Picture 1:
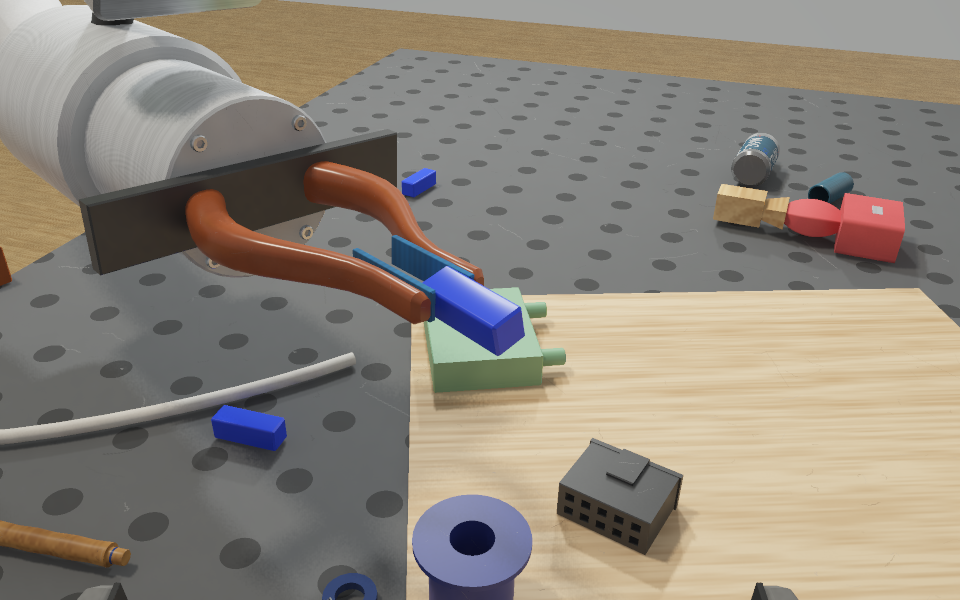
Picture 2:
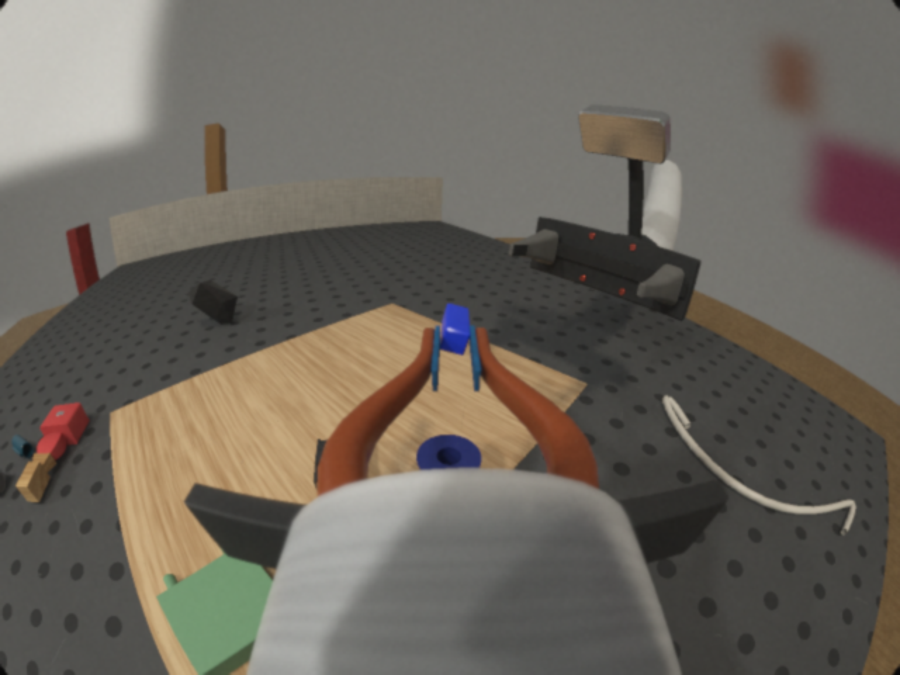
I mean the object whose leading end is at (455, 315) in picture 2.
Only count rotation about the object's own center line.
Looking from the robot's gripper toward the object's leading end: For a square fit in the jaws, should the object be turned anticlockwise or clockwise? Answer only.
Anticlockwise
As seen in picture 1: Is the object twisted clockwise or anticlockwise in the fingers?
Anticlockwise
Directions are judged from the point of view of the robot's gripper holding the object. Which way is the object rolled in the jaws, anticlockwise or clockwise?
Clockwise
